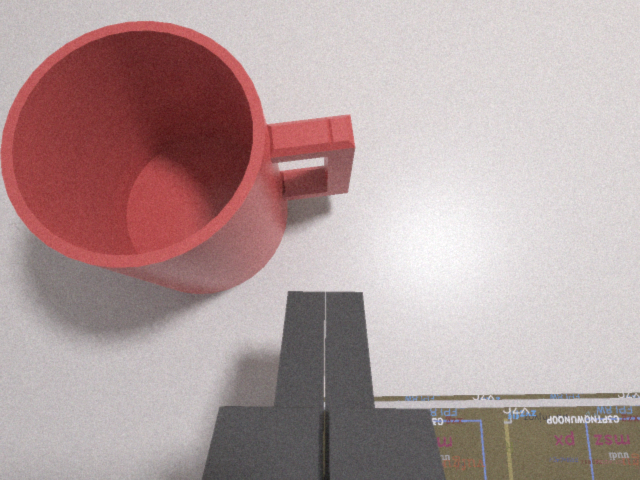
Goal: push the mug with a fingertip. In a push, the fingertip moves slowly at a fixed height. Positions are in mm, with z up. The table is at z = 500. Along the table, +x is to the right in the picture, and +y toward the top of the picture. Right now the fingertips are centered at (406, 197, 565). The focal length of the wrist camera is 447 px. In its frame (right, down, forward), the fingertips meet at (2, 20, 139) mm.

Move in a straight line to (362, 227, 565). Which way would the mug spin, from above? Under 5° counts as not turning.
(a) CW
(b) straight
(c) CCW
a

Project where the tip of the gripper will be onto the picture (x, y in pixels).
(191, 213)

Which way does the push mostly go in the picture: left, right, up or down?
left
